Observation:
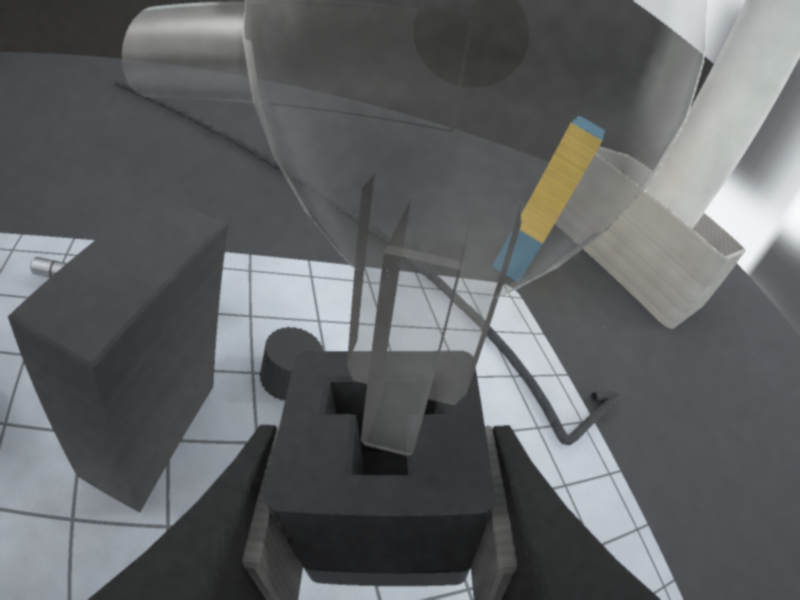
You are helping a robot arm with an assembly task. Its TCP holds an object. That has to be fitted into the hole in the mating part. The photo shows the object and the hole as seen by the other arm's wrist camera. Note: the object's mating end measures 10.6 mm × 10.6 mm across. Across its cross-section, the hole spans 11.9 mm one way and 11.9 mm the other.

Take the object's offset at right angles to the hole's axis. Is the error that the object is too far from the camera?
No
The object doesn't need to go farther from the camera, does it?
Yes, it does.
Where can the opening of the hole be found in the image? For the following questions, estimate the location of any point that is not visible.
(381, 422)
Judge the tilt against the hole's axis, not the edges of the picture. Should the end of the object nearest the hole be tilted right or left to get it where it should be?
right
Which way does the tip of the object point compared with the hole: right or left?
Left
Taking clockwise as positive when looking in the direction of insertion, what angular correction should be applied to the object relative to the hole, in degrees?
-12°
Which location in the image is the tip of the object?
(399, 407)
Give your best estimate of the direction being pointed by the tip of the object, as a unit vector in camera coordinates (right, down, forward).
[-0.13, 0.79, 0.60]
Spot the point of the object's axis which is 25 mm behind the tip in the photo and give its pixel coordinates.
(458, 100)
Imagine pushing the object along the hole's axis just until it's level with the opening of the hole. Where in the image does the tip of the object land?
(400, 450)
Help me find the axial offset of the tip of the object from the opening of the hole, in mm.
6.6 mm
